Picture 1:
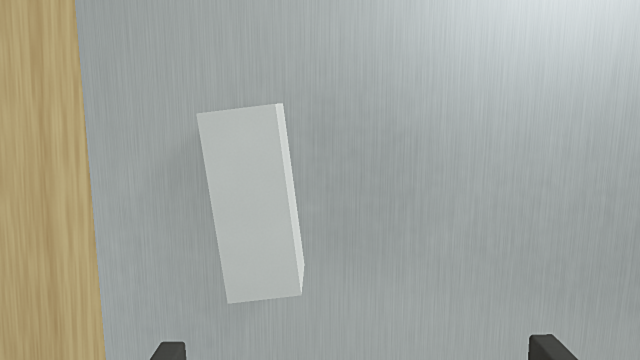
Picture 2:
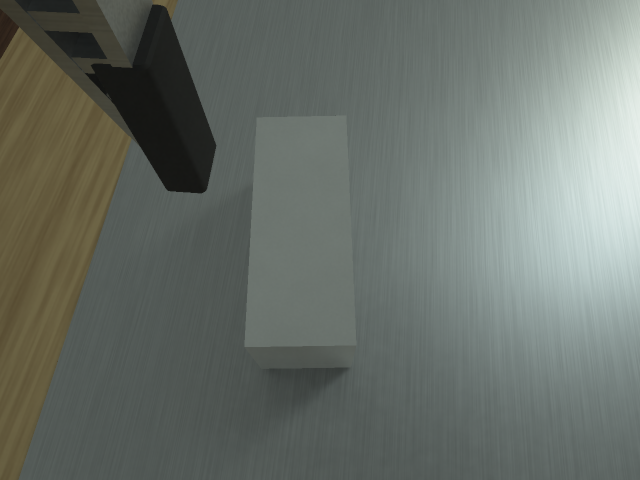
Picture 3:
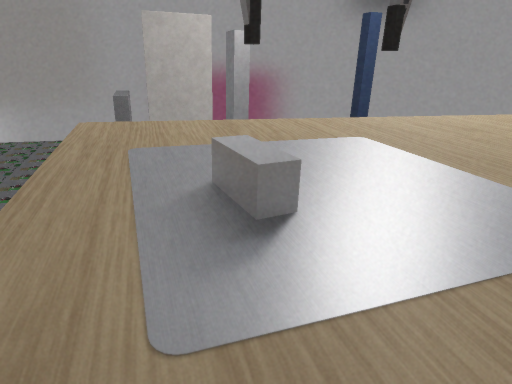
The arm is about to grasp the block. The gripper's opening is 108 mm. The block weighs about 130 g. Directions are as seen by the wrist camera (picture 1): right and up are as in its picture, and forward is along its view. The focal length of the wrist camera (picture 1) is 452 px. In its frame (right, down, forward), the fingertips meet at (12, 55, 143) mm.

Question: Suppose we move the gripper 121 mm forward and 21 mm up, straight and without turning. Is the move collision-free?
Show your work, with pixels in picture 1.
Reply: Path of the gripper's tip: (356, 354) to (340, 239)
Height above the table: 122 mm to -1 mm
After 80 mm, a finger hits the block at (232, 278).
Answer: No

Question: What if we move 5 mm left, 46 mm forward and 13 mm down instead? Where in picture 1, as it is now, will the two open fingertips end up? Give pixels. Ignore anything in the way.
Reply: (207, 346) and (466, 341)

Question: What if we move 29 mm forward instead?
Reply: (209, 327) and (492, 322)

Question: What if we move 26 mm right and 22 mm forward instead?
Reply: (275, 334) and (571, 328)

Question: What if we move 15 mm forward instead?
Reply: (199, 340) and (507, 335)

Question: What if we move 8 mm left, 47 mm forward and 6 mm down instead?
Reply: (201, 328) and (457, 323)
